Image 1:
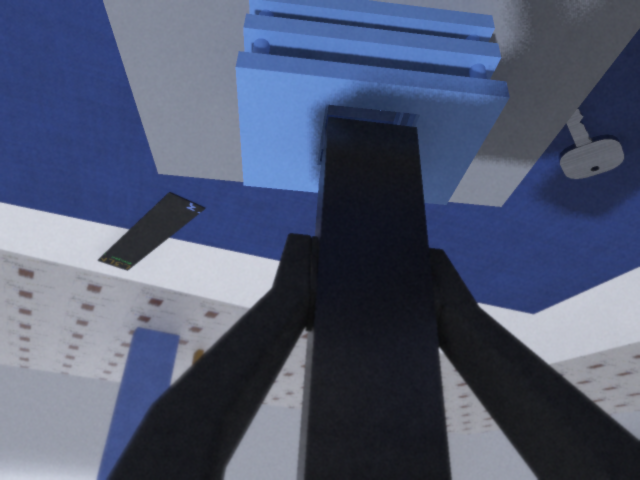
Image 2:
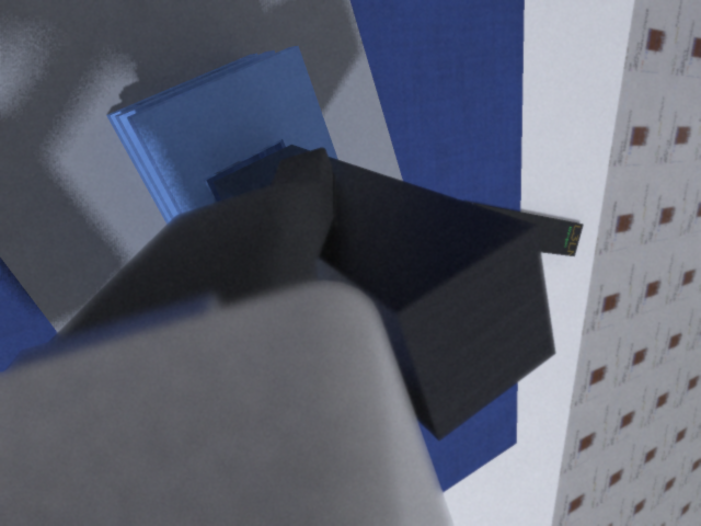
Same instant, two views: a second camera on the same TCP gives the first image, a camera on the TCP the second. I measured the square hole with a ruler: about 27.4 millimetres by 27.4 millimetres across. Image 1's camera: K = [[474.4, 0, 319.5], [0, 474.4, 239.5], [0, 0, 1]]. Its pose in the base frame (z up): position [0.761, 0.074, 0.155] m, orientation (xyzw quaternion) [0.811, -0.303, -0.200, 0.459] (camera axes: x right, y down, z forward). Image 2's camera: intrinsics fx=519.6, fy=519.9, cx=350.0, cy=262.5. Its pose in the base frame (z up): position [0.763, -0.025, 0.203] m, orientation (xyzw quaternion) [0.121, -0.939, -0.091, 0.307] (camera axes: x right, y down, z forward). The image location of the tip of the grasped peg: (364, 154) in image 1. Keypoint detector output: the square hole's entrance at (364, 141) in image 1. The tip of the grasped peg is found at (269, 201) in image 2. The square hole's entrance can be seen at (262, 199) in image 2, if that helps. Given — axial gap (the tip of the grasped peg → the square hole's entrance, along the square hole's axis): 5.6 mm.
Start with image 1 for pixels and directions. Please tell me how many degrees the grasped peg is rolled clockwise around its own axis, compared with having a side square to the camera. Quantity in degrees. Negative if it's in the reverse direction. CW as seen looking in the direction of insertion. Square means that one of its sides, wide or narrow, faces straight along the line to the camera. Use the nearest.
10

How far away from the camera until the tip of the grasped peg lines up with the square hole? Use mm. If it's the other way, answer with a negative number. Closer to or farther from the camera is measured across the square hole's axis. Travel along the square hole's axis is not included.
0.0

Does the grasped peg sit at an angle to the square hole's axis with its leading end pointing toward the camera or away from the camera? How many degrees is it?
away, 6°

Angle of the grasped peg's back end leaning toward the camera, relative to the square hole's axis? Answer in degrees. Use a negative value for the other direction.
6
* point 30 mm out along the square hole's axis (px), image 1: (364, 217)
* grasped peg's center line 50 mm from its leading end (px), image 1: (365, 287)
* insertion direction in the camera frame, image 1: [0.05, -0.87, 0.50]
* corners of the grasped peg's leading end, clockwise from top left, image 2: (212, 182), (291, 144), (320, 219), (249, 257)
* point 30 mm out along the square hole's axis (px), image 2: (307, 215)
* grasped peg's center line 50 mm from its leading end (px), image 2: (343, 247)
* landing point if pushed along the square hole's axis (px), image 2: (262, 199)
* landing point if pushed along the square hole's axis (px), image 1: (364, 141)

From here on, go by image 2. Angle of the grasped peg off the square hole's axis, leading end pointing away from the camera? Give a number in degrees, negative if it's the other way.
4

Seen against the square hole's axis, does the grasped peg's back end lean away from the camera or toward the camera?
toward
